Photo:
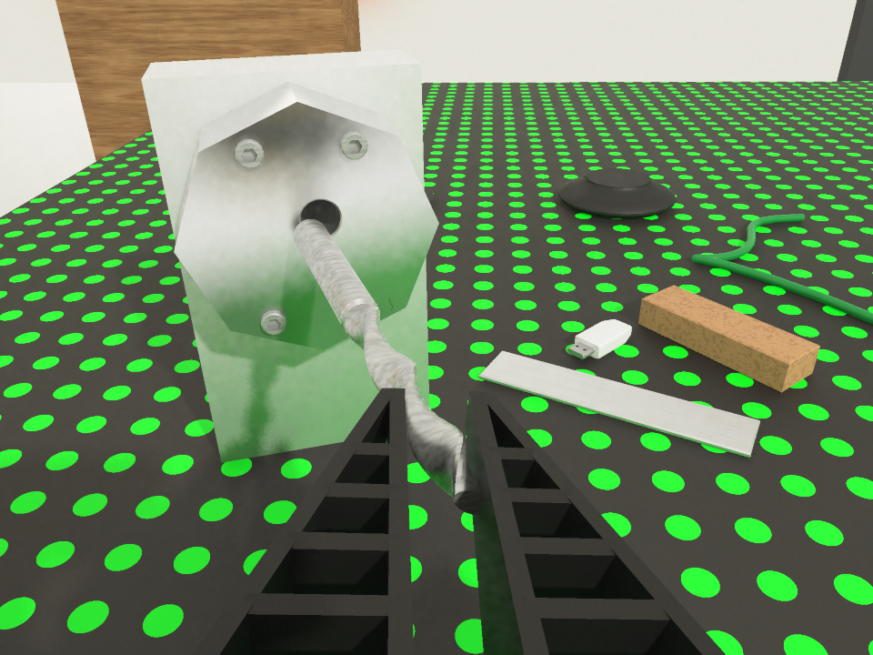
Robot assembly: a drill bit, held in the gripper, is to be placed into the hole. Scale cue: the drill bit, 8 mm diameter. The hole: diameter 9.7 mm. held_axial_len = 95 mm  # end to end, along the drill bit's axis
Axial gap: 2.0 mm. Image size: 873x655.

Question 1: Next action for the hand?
Swing the drill bit's rear end 7° left and 4° towards the camera, pivoting on its leading end. Move the drill bit 3.6 mm right and 1.8 mm towards the camera. Then slide it straight in.
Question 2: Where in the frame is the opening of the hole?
(320, 219)
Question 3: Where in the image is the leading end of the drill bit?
(309, 233)
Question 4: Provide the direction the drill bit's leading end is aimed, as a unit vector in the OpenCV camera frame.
[-0.38, -0.49, 0.79]
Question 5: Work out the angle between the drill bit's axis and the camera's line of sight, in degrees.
26
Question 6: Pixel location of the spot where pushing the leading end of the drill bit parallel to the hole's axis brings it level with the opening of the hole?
(308, 230)
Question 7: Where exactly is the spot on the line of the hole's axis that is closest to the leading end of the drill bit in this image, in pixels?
(321, 222)
